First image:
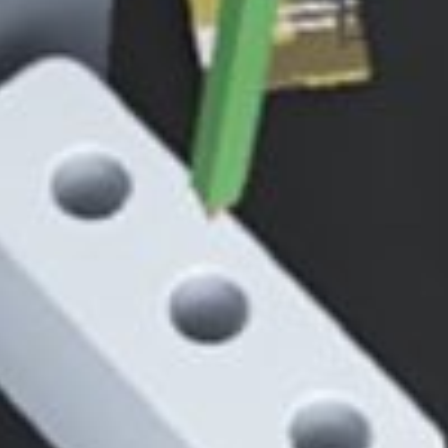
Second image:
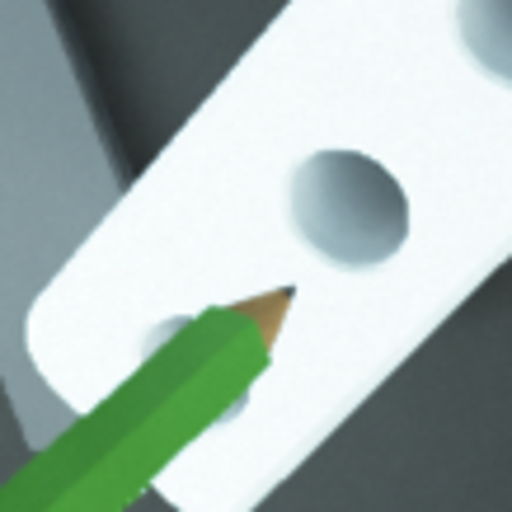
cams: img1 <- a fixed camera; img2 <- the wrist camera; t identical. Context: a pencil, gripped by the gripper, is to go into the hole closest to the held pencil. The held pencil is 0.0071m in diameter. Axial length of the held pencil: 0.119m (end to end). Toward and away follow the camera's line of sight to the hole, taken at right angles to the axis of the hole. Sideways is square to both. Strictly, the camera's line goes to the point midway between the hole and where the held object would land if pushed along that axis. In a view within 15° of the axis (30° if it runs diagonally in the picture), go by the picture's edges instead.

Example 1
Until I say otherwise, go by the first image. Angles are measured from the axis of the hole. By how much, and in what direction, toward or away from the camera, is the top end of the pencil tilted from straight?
4° toward the camera

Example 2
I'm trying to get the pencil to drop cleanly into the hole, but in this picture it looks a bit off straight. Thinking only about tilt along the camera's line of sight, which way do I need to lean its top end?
Away from the camera

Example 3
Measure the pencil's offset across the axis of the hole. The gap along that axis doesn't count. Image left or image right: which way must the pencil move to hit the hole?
Image right

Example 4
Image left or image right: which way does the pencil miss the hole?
Image left

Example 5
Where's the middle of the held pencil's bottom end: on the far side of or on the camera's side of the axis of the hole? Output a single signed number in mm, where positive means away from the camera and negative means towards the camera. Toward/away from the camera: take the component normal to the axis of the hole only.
+3

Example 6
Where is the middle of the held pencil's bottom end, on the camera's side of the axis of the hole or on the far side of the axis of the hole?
far side

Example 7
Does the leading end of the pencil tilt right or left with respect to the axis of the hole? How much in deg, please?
left, 1 deg
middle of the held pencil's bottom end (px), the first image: (210, 218)
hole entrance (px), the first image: (208, 306)
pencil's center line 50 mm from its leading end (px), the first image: (243, 36)
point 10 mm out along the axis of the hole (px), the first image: (212, 270)
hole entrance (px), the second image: (347, 209)
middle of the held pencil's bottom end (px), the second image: (293, 287)
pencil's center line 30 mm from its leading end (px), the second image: (98, 466)
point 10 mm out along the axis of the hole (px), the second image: (300, 255)
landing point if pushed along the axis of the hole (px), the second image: (379, 199)
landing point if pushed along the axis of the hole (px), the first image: (201, 285)
